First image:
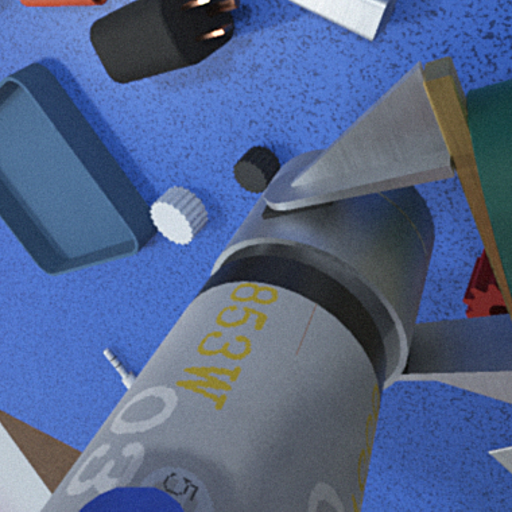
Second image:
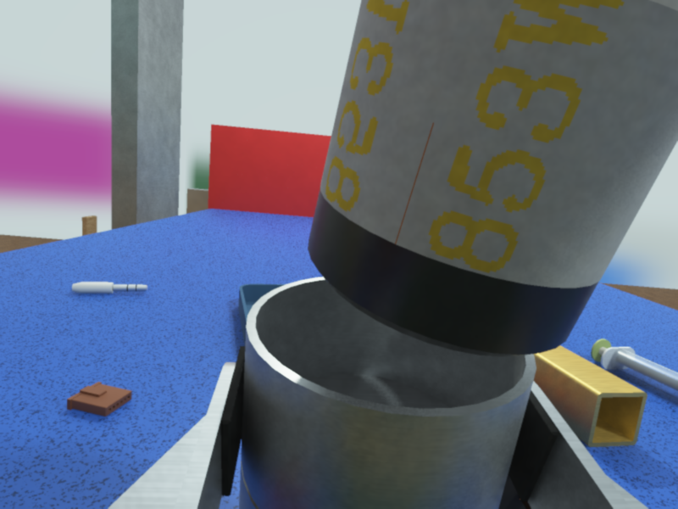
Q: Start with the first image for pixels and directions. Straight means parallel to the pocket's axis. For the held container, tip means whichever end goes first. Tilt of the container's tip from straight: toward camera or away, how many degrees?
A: Away, 10.2°
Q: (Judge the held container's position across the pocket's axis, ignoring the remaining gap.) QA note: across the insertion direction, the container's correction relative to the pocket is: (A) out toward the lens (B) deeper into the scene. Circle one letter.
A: B
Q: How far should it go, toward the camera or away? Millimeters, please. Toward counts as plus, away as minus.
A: -6.6 mm
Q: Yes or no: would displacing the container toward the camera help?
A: No
